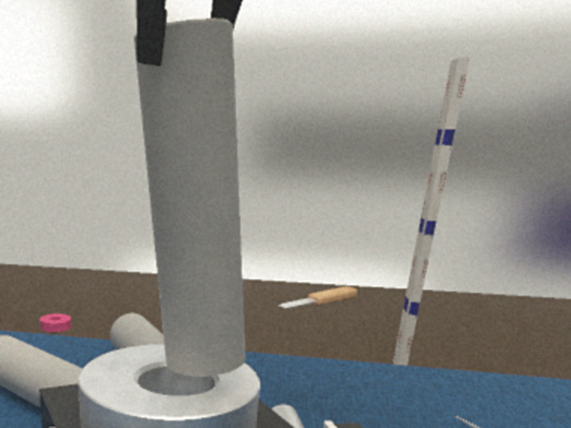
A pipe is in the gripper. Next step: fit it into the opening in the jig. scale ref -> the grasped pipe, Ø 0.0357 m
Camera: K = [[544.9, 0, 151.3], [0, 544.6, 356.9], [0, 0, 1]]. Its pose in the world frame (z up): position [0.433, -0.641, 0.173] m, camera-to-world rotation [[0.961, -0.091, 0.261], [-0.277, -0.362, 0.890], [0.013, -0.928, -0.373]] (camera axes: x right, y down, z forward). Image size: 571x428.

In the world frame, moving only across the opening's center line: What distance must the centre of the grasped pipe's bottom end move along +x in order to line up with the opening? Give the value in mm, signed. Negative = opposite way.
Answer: -11.3
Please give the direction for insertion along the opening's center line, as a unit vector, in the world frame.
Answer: [0.00, 0.00, -1.00]
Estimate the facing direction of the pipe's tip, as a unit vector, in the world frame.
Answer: [0.11, -0.02, -0.99]
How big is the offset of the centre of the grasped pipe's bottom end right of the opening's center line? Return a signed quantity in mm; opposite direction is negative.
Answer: 12.9
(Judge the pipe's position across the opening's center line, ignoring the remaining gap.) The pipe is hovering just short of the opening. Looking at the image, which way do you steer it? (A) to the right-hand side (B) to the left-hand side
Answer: B
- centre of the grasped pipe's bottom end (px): [205, 359]
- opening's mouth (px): [176, 377]
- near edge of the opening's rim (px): [174, 393]
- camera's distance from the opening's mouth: 25.3 cm
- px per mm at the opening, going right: 2.2
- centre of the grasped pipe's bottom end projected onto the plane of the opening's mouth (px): [204, 380]
